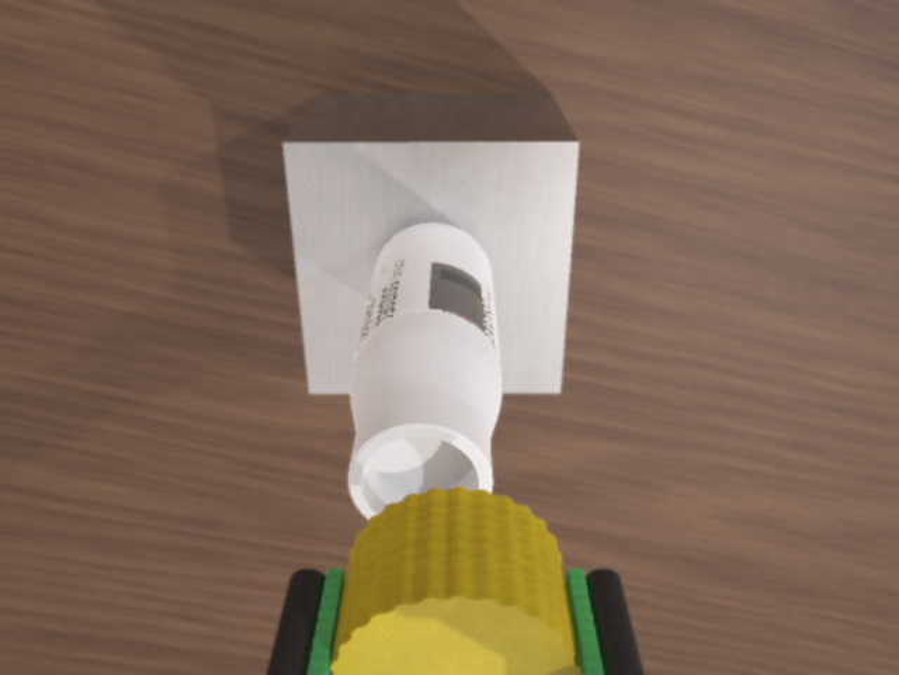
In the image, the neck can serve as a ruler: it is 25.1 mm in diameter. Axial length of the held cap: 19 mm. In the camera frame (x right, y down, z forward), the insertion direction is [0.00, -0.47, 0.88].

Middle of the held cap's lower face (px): [455, 570]
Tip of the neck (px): [420, 485]
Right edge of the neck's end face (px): [489, 487]
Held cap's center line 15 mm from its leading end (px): [455, 657]
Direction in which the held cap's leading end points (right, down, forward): [0.00, -0.47, 0.88]
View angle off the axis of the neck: 39°
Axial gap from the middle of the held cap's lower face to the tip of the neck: 24.0 mm
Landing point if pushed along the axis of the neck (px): [455, 467]
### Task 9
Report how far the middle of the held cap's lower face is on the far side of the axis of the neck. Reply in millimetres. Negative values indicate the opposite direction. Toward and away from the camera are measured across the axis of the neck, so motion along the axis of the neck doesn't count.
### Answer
-3.9
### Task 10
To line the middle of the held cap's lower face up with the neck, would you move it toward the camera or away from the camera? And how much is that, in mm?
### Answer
Away, 3.9 mm
